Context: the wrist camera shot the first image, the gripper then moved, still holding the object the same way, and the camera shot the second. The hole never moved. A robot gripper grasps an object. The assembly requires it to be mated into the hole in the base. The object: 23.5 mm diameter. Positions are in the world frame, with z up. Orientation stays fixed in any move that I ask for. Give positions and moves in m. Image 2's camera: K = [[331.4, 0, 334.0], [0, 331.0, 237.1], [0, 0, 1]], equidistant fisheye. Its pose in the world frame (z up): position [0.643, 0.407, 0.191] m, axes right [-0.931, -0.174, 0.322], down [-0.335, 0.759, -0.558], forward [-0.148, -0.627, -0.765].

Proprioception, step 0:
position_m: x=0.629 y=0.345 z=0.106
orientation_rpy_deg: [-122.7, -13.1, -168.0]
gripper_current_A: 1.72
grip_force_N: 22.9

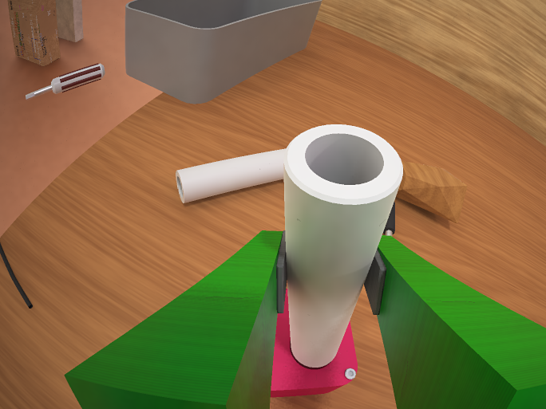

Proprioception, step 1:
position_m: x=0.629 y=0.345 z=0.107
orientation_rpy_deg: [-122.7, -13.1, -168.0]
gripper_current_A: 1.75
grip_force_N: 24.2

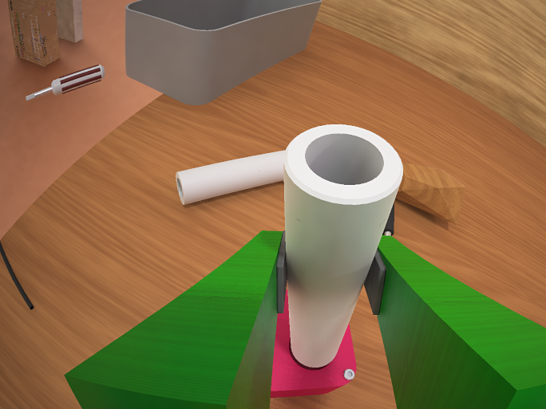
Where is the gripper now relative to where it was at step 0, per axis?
x=0.000 y=0.000 z=0.001

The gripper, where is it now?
x=0.629 y=0.345 z=0.107

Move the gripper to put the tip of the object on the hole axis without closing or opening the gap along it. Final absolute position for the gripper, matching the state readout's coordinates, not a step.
x=0.629 y=0.345 z=0.107
